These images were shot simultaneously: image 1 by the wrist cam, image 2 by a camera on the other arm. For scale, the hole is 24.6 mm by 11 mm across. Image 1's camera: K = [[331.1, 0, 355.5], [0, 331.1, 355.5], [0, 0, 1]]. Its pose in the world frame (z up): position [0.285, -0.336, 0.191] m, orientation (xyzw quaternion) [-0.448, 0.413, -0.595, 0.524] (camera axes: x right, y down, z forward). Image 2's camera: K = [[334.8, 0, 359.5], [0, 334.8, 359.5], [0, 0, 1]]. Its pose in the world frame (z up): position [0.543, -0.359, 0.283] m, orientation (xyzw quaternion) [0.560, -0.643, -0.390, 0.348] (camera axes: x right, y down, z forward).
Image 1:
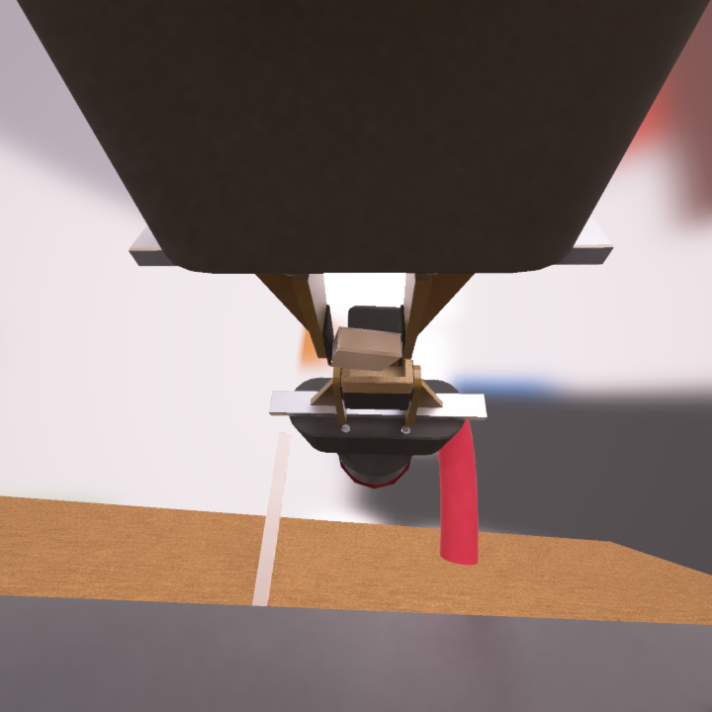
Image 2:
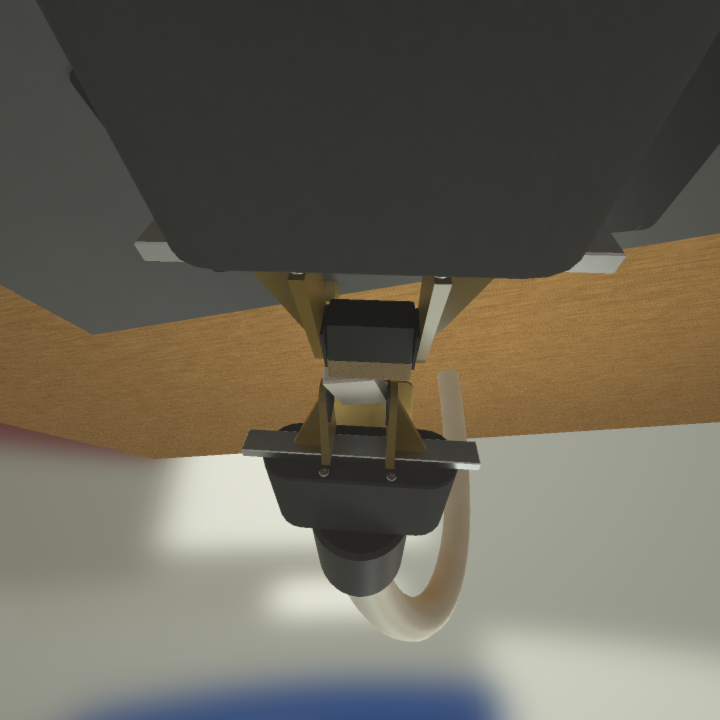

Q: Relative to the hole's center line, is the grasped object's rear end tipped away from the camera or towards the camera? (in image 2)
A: away
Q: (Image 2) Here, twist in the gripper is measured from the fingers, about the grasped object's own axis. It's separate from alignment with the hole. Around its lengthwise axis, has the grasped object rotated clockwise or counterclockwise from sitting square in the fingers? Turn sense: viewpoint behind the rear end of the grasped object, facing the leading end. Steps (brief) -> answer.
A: Across its leading end, its midline runs from (324, 374) to (371, 370)
Square in the fingers, that would run from (324, 372) to (371, 371)
So it's rolled about 3° clockwise
Answer: clockwise
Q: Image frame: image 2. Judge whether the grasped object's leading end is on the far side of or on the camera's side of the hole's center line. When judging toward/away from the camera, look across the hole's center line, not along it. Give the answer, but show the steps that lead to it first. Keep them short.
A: Leading end at (347, 372), hole at (370, 364)
Gap along the axis ≈ 5.5 mm
Pushed straight in, it lands at (347, 361)
Its miss has a component of 2.8 px away from the camera
Scale that way ≈ 1.68 px/mm
Offset = 2.8 / 1.68 = 1.7 mm
Answer: far side
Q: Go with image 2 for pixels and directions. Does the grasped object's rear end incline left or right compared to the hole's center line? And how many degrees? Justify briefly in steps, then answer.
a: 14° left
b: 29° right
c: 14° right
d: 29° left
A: Leading end at (347, 372)
30 mm back along its center line: (364, 395)
If it were straight, that would be at (349, 419)
The difference has a component of 15.4 px right
At about 2.1 px/mm, that's 15.4 / 2.1 = 7.3 mm
Its rear end leans asin(7.3 / 30) = 14° that way, so its leading end points left
Answer: c
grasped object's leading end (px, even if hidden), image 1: (355, 359)
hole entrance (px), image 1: (377, 366)
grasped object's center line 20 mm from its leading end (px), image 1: (364, 349)
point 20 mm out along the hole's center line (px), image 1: (377, 335)
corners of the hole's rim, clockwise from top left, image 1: (349, 355), (404, 356), (406, 376), (348, 376)
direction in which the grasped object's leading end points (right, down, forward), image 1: [-0.16, 0.20, 0.97]
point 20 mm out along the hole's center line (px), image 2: (369, 399)
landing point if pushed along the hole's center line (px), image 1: (356, 367)
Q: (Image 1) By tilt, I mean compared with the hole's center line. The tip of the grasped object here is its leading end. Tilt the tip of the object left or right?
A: Right
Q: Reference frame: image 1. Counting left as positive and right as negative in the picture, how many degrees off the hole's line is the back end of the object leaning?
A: -11°
